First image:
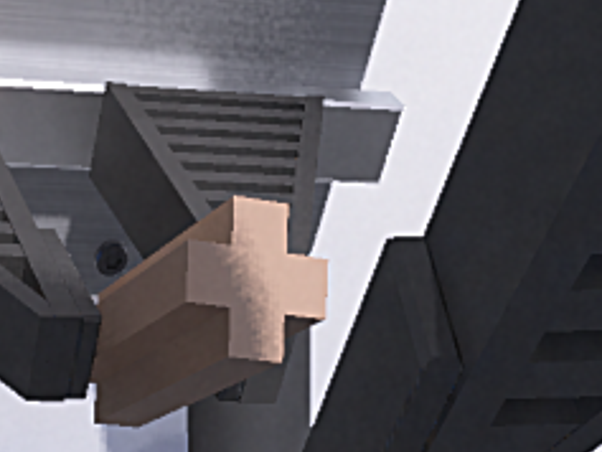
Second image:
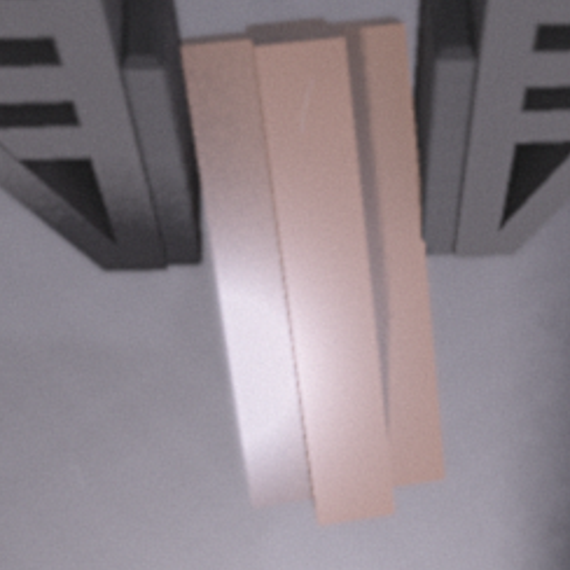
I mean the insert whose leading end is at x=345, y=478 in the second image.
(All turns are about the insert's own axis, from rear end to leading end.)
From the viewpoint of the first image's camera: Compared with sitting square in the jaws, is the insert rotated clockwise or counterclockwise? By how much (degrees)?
4.1° clockwise

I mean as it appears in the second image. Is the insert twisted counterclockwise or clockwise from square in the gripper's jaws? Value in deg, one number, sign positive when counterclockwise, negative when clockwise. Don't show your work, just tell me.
4.1

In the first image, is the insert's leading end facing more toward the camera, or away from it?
toward

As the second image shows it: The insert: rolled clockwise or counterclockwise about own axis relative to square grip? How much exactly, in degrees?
4.1° counterclockwise

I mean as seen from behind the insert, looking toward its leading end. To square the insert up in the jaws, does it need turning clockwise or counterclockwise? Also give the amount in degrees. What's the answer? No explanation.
4.1° clockwise
